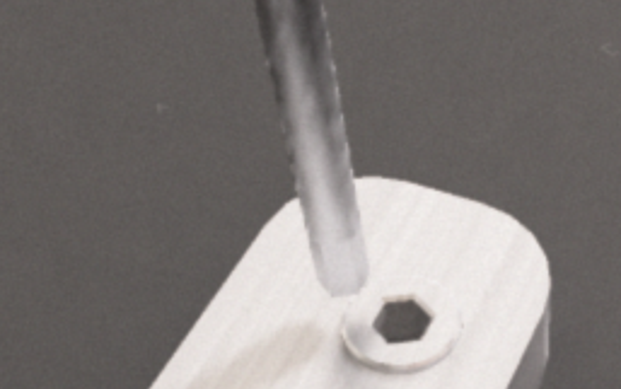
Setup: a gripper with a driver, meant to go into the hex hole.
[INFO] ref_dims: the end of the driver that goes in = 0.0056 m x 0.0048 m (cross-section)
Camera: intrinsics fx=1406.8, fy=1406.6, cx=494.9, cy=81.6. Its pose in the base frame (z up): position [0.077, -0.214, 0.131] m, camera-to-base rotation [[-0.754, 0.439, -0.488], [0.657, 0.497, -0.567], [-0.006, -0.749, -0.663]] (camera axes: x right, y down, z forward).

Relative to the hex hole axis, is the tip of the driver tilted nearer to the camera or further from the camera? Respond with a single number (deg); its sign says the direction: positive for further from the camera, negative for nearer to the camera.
6.7
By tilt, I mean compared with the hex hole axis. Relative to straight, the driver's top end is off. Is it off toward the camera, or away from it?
toward
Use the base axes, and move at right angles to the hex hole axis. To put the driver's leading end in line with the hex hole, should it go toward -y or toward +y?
+y
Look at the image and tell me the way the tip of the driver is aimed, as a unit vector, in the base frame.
[-0.10, -0.07, -0.99]
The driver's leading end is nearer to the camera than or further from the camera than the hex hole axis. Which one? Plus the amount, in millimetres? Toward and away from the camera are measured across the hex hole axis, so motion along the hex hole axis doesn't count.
Further, 2.3 mm
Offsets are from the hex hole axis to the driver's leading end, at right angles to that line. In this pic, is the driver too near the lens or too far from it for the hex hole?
Too far
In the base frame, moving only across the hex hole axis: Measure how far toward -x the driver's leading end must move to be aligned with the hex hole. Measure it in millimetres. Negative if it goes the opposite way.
3.4
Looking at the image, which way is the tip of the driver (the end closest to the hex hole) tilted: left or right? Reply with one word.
right
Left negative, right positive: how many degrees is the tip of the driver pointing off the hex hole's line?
2.5°
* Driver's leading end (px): [344, 278]
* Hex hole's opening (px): [401, 318]
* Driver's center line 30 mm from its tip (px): [305, 89]
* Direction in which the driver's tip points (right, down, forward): [0.03, 0.66, 0.75]
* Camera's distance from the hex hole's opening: 15.1 cm
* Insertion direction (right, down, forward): [0.01, 0.75, 0.66]
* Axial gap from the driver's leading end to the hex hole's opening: 4.8 mm
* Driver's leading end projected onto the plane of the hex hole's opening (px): [347, 307]
